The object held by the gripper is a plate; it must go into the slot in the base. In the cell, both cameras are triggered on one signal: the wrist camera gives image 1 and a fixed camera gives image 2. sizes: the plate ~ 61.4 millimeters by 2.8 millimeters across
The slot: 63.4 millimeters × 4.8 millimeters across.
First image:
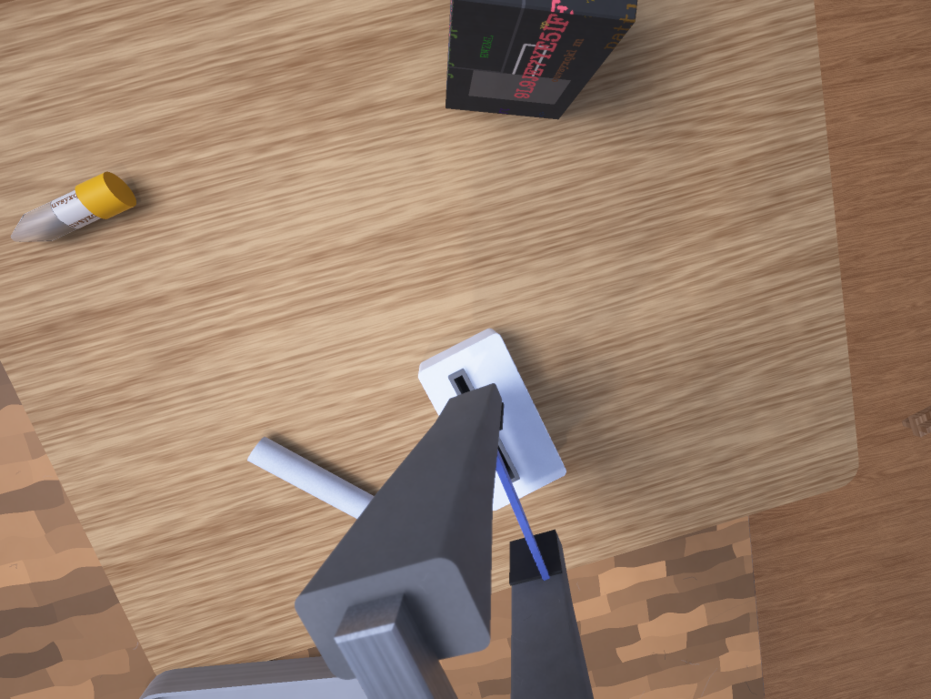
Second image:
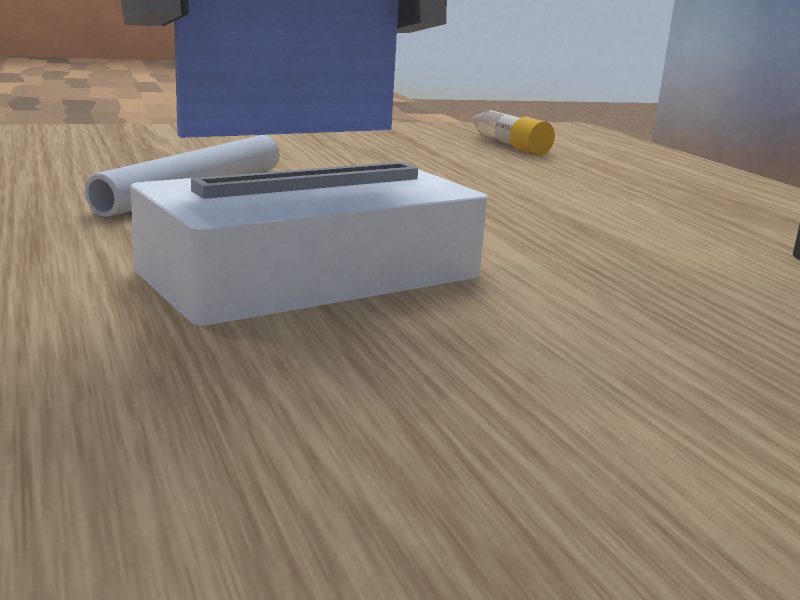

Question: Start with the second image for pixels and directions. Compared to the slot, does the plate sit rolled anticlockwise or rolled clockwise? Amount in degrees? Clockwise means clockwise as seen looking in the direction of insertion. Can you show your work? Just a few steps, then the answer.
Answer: Across its leading end, its midline runs from (179, 137) to (389, 129)
Matched to the slot, that would run from (182, 138) to (385, 127)
So it's rolled about 4° clockwise
So: 4° clockwise
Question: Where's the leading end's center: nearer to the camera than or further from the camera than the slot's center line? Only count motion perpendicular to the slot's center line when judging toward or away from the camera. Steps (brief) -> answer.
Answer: The second image: leading end at (290, 132), slot at (311, 172)
The first image: leading end at (495, 449), slot at (485, 429)
Let g be the gap along the axis, d the offset away from the second image's camera, and s the offset to the right in the second image
s ≈ -6.0 mm
In the second image it looks 10.5 mm out along the axis: 0.98 g + 0.22 d = 10.5
In the first image it looks 1.3 mm across the axis (right is positive): -0.94 d + 0.35 s = 1.3
Solving: g = 11.5 mm, d = -3.6 mm
So: nearer
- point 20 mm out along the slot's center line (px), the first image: (490, 444)
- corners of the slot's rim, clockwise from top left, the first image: (453, 379), (462, 375), (515, 477), (507, 481)
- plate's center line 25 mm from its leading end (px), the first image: (503, 472)
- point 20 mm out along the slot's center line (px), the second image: (313, 100)
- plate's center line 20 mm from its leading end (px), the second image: (291, 57)
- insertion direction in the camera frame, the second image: [-0.06, 0.94, 0.35]
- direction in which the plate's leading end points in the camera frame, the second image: [-0.06, 0.94, 0.35]
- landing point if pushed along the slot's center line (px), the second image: (289, 174)
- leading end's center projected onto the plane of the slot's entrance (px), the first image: (491, 440)
